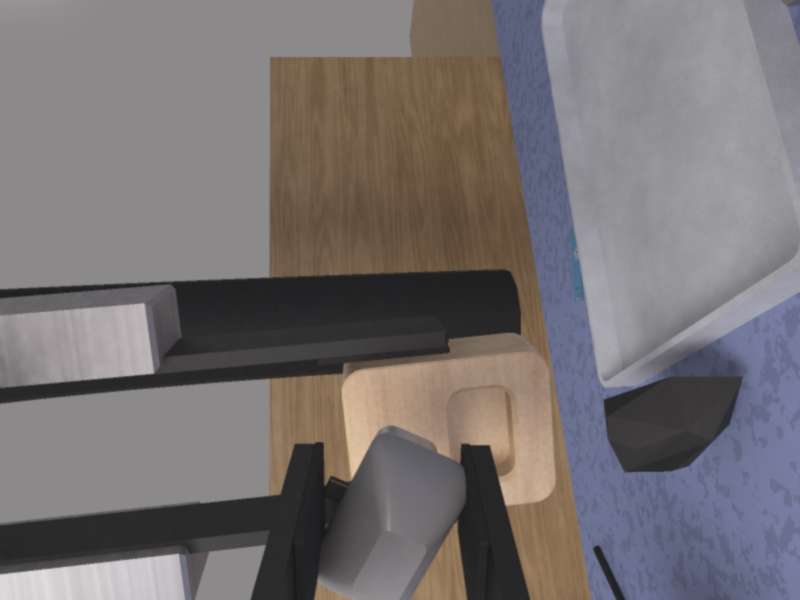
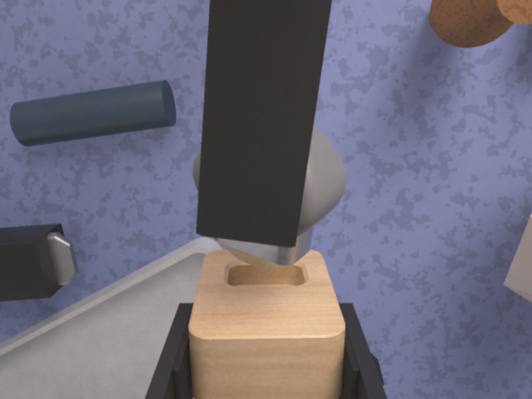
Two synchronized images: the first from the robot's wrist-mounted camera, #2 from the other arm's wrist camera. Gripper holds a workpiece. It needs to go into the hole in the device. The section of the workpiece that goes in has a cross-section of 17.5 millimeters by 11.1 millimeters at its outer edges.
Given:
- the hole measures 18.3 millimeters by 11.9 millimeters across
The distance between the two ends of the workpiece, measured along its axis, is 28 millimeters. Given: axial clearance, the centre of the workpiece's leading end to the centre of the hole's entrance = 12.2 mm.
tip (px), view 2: (259, 259)
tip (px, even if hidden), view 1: (390, 464)
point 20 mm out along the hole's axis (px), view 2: (265, 193)
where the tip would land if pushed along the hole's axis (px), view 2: (259, 314)

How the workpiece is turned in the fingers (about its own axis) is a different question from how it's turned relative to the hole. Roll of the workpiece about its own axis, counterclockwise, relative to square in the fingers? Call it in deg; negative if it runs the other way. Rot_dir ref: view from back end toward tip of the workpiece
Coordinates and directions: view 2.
-25
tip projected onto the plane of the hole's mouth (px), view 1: (388, 438)
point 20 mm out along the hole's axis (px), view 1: (504, 480)
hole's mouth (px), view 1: (483, 436)
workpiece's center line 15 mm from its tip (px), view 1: (390, 513)
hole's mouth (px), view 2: (265, 272)

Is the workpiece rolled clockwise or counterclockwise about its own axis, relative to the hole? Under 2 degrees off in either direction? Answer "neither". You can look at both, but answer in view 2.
clockwise

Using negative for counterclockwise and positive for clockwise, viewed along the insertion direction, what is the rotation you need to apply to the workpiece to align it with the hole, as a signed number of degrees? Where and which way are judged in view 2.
-31°

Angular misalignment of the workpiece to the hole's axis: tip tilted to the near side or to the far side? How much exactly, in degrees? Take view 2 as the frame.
far side, 3 degrees

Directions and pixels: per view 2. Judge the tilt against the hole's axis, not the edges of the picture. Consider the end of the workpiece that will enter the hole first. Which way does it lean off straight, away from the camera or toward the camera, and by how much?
Away from the camera, 3°

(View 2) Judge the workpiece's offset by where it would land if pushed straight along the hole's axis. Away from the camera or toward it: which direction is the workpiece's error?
Toward the camera.

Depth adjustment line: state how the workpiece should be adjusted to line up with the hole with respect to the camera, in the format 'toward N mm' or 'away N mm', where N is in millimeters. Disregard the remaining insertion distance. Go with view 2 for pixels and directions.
away 18.4 mm

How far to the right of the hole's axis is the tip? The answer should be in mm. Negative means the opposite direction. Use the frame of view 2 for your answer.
-1.3

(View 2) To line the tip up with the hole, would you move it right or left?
right

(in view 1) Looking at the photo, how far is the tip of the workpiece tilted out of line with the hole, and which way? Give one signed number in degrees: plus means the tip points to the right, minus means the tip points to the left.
5°

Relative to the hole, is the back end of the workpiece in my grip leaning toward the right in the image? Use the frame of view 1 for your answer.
No
